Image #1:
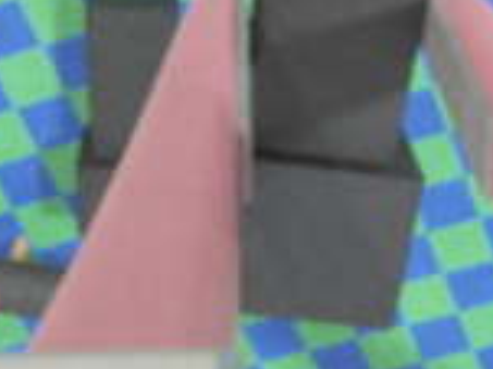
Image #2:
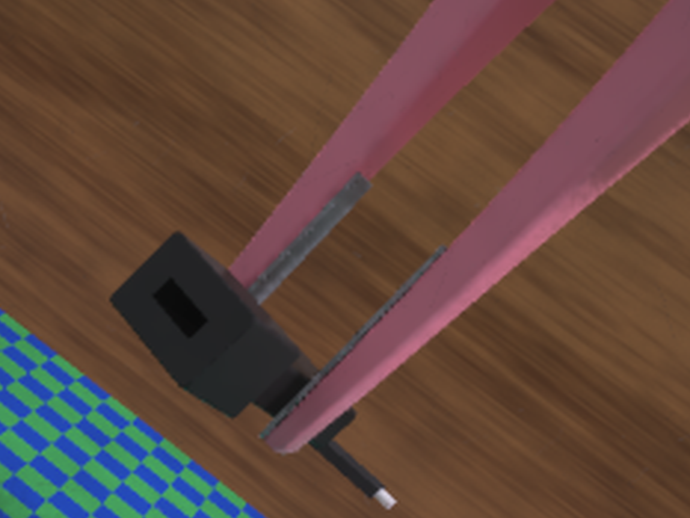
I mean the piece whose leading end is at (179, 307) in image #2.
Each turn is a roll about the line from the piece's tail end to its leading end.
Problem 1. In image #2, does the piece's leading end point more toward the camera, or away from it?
Toward

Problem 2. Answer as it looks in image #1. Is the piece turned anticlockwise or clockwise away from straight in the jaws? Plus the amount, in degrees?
3 deg anticlockwise

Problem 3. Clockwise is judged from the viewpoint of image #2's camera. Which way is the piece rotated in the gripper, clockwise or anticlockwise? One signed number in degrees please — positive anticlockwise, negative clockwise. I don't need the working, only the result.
-3
